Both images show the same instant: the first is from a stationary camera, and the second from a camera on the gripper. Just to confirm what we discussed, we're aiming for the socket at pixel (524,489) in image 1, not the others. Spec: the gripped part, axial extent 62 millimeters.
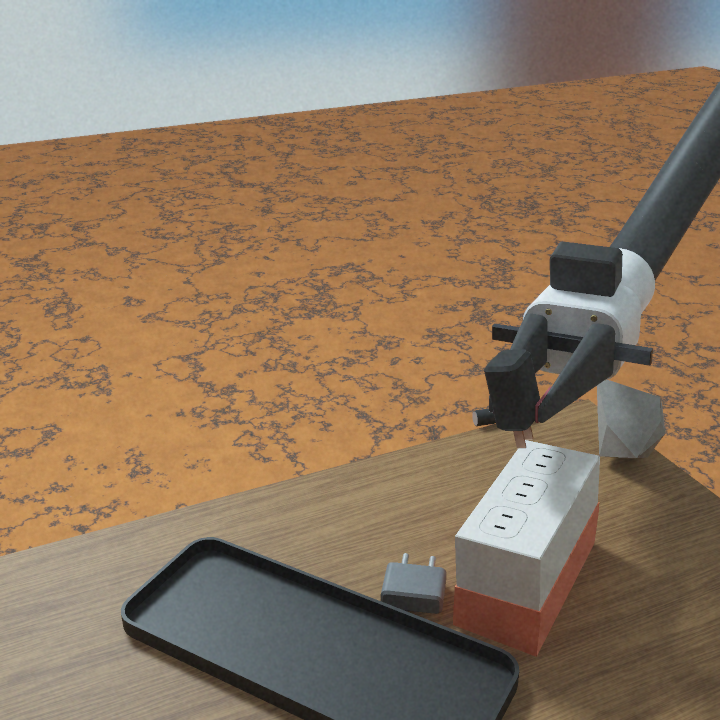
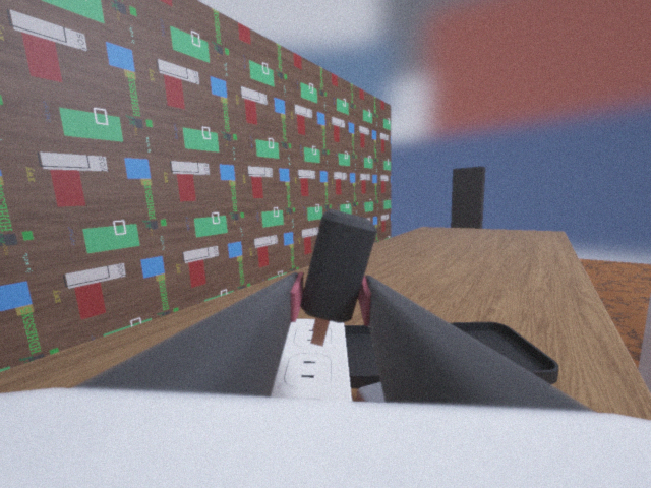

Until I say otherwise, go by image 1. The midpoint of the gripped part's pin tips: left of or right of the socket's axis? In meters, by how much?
0.0001 m right
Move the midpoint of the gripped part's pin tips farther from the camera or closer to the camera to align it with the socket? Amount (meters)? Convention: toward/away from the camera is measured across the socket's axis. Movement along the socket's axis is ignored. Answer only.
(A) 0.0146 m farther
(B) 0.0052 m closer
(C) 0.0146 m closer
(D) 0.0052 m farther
C
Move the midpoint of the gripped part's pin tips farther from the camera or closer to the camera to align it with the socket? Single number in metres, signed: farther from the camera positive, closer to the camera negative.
-0.0146
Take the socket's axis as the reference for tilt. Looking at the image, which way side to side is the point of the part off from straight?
Right
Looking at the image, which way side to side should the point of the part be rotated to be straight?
Left
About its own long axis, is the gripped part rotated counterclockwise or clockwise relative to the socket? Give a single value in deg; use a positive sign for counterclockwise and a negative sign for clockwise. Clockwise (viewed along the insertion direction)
-0.7
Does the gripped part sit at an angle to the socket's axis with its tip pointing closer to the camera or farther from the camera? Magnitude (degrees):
5.1° closer
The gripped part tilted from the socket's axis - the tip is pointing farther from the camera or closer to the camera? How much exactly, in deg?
5.1° closer
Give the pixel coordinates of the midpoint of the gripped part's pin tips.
(525, 443)
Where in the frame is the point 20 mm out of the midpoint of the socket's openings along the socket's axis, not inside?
(525, 464)
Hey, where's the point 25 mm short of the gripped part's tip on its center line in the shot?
(517, 409)
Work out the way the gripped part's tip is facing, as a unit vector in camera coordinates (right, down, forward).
[0.25, 0.91, 0.32]
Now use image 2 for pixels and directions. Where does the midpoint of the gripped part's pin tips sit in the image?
(317, 337)
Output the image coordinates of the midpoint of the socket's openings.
(308, 369)
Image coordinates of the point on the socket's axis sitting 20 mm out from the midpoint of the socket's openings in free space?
(309, 335)
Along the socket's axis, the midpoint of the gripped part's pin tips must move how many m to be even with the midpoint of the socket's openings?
0.0266 m
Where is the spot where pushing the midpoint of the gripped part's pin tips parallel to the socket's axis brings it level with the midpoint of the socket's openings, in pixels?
(316, 386)
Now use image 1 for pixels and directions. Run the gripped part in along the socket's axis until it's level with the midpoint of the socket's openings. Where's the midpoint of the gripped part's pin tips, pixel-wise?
(525, 477)
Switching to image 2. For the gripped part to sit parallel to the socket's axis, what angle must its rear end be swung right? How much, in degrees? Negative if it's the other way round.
-12.4
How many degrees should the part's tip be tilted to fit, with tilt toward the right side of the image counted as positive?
12.4°
